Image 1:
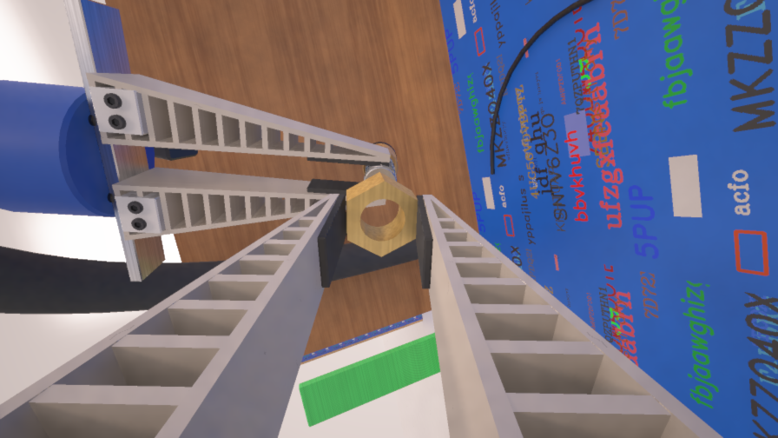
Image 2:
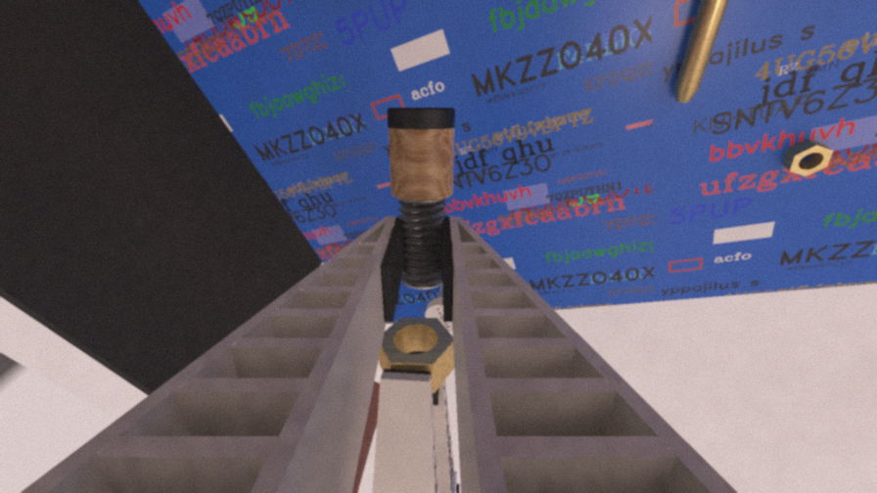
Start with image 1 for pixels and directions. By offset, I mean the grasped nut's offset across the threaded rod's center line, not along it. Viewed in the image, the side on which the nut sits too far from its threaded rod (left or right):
Left

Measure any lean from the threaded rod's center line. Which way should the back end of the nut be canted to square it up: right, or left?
It should be canted left.

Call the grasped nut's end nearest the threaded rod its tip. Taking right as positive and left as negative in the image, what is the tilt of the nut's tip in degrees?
-7°

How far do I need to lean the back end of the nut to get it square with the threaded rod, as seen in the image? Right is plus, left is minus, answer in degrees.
-7°

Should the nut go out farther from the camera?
No
